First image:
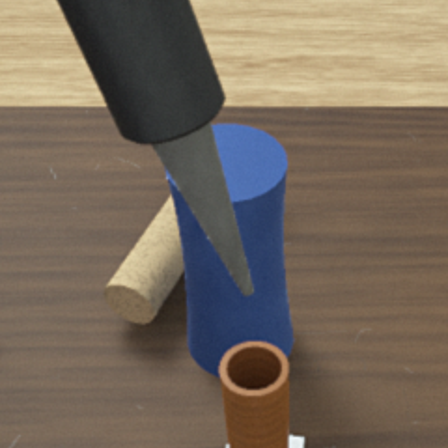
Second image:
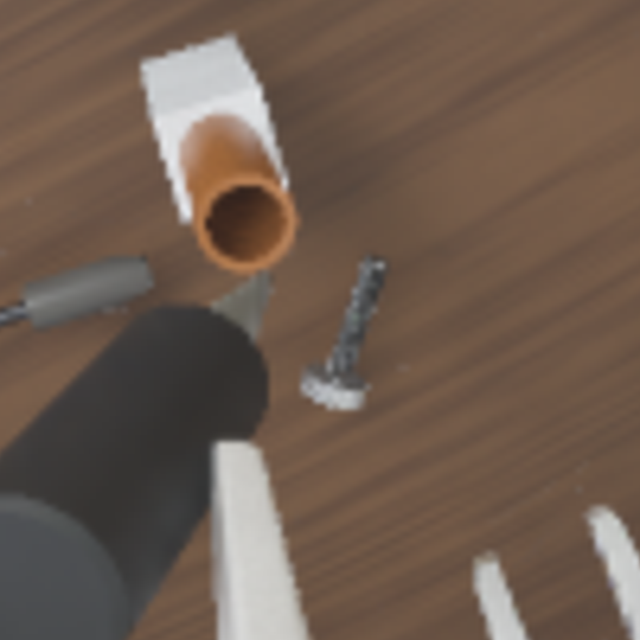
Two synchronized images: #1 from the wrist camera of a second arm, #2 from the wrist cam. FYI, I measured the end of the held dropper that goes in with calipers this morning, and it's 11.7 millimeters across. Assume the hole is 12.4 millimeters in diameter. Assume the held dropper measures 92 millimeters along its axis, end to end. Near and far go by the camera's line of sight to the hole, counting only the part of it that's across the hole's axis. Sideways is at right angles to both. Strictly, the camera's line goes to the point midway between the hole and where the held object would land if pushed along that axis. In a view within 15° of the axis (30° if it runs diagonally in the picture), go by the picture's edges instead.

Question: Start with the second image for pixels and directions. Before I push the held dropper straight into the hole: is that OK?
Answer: No. Swing the held dropper's tail end 18 degrees right and 8 degrees farther from the camera, pivoting on its tip. Then slide it straight in.
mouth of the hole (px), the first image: (254, 368)
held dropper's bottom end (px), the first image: (248, 292)
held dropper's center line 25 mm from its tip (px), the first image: (203, 186)
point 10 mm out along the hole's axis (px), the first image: (252, 339)
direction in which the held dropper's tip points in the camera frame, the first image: [0.24, 0.72, 0.65]
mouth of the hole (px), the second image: (246, 223)
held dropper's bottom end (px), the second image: (265, 279)
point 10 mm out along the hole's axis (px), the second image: (253, 244)
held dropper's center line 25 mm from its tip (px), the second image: (220, 339)
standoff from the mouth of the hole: 25.3 mm
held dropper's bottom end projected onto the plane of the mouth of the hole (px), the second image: (245, 224)
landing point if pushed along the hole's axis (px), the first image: (253, 368)

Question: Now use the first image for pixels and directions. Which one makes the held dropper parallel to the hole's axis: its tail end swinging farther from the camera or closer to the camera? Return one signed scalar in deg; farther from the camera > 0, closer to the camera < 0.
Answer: -12

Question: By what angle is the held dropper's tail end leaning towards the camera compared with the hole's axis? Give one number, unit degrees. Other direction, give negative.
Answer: -12
